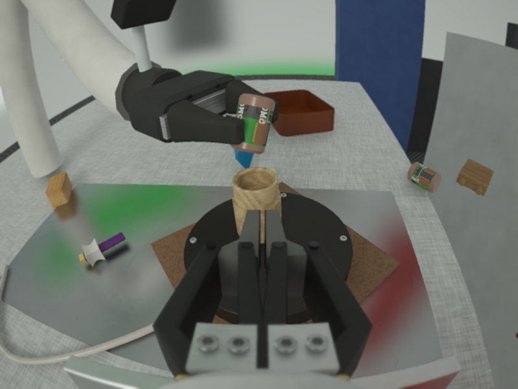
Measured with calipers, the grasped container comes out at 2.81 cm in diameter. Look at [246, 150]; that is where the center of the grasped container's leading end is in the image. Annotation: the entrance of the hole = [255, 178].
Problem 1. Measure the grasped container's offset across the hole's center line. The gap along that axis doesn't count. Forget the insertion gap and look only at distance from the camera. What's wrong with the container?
Too far from the camera.
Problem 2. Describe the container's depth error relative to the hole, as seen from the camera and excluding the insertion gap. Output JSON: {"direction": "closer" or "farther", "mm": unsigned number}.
{"direction": "farther", "mm": 6.6}
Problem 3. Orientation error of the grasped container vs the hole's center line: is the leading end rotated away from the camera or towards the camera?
Towards
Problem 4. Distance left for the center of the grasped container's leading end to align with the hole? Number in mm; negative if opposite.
-4.6
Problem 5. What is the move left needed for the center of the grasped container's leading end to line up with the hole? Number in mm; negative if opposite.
-4.6
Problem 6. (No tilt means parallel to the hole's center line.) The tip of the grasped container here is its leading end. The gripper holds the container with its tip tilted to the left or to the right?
The tip is tilted to the left.
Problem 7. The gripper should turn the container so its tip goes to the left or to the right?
So the tip goes to the right.
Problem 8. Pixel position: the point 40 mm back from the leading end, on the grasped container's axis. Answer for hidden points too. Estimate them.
[257, 100]
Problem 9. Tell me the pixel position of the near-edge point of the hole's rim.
[256, 188]
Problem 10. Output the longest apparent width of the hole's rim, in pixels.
37 px
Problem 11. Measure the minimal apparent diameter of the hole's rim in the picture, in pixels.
20 px
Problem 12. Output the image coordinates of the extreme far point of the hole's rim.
[253, 168]
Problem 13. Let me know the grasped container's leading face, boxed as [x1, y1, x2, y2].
[231, 147, 261, 153]
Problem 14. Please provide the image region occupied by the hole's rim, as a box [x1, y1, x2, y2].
[236, 168, 273, 189]
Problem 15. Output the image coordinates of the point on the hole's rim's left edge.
[236, 180]
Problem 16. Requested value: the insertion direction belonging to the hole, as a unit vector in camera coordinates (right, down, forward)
[0.06, 0.81, 0.59]
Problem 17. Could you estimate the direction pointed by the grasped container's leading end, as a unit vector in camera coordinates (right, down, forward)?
[-0.21, 0.95, 0.22]
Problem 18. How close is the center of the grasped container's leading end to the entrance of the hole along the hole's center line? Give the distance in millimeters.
22.4 mm
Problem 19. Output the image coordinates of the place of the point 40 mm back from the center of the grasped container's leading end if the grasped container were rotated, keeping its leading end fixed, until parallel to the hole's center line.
[242, 101]
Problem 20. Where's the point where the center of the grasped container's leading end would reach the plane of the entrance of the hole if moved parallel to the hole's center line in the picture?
[248, 174]
